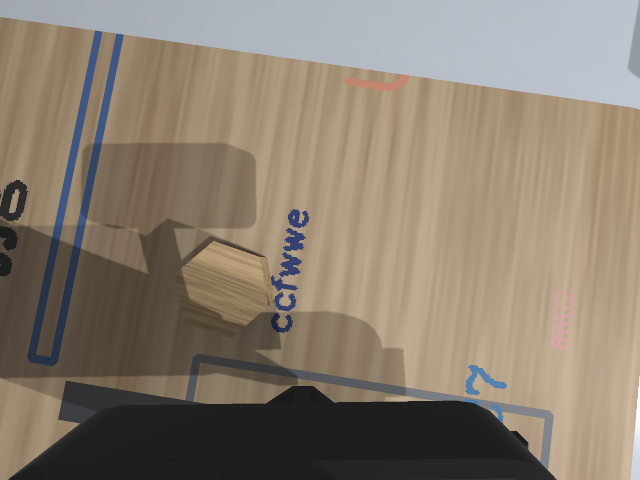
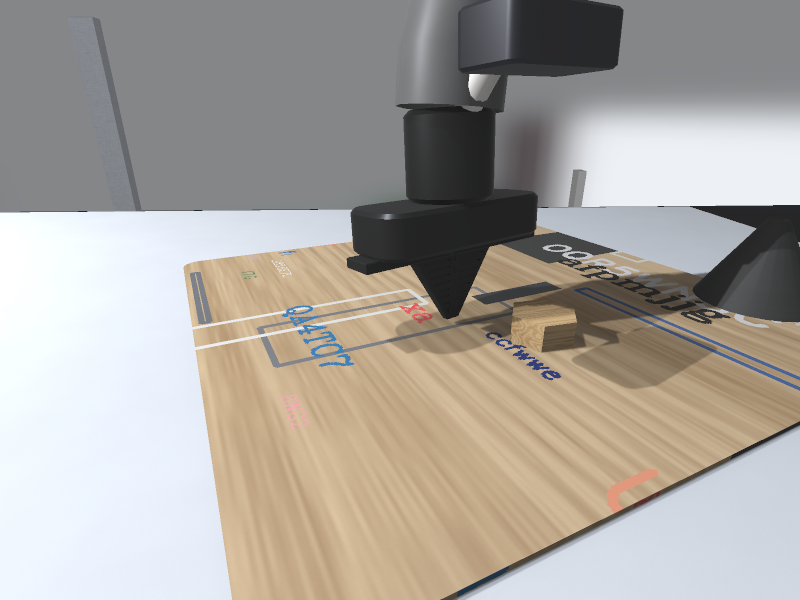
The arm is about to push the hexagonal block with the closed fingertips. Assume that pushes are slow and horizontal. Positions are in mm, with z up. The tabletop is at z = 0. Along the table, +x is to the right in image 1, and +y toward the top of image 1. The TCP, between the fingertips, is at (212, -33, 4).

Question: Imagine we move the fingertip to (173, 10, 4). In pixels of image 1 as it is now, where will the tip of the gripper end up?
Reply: (218, 292)

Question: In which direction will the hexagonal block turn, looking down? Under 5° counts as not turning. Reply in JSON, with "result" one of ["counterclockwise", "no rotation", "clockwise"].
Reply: {"result": "clockwise"}
